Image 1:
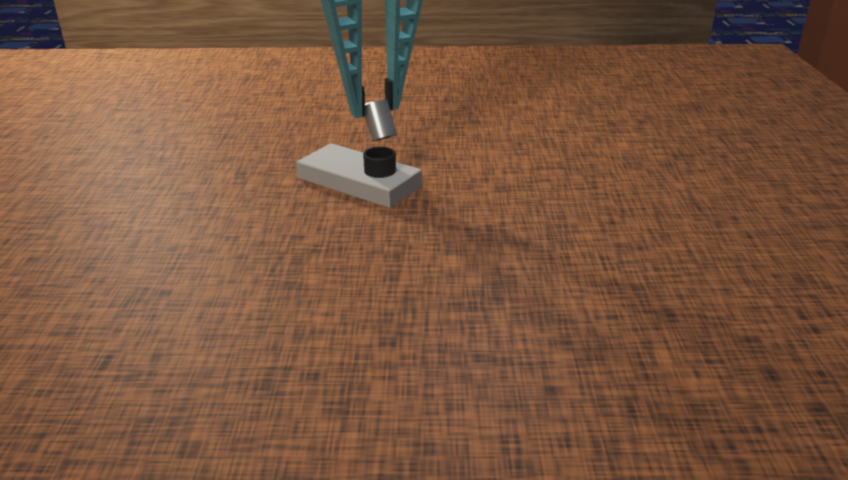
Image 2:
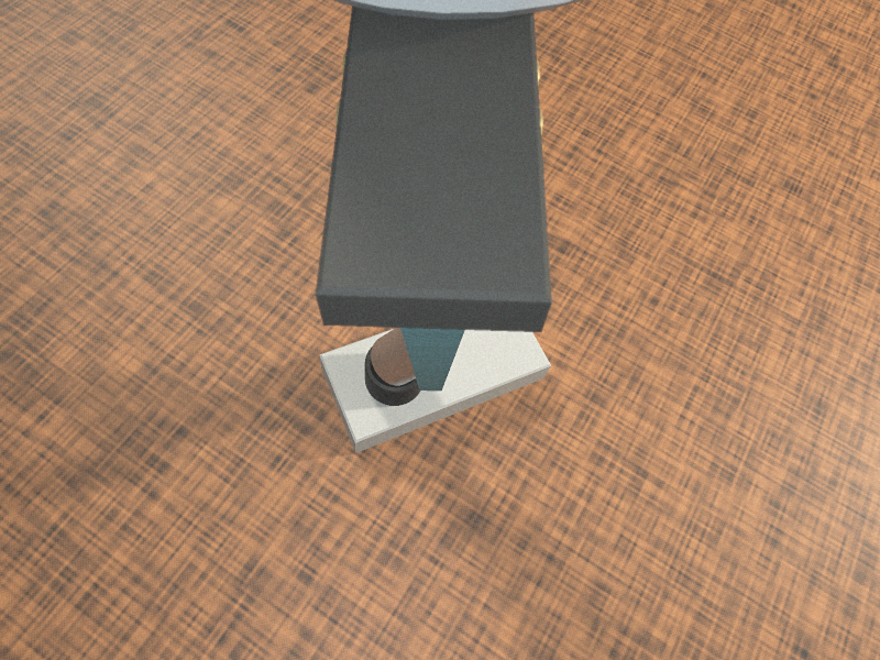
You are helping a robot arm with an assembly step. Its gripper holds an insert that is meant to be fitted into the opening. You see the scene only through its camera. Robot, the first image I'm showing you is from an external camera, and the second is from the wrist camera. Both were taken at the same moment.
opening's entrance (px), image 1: (379, 152)
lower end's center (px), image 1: (384, 138)
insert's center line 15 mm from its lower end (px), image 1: (377, 113)
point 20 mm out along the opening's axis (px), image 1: (378, 121)
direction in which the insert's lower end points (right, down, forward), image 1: [0.27, 0.96, 0.04]
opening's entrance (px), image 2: (395, 363)
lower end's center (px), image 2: (393, 360)
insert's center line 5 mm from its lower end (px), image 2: (402, 355)
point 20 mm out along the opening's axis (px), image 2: (398, 335)
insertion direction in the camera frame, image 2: [-0.10, 0.46, 0.88]
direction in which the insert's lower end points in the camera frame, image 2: [-0.61, 0.34, 0.71]
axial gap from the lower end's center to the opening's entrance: 9.3 mm
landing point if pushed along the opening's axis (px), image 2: (392, 372)
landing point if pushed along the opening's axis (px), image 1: (384, 152)
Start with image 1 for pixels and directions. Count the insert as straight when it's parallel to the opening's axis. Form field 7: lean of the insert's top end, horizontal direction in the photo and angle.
Left, 13°
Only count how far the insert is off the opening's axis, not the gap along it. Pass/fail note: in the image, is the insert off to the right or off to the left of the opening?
Off to the right
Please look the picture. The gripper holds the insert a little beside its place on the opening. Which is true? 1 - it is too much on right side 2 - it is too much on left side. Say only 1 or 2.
1
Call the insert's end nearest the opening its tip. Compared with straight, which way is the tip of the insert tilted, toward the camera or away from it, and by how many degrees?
Toward the camera, 30°
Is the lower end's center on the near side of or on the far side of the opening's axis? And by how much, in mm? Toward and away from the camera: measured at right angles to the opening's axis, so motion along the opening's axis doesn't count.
0.5 mm to the far side
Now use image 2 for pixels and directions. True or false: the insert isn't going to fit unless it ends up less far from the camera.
False
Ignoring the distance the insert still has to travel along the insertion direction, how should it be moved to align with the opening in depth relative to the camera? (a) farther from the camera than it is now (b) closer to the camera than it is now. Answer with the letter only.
a
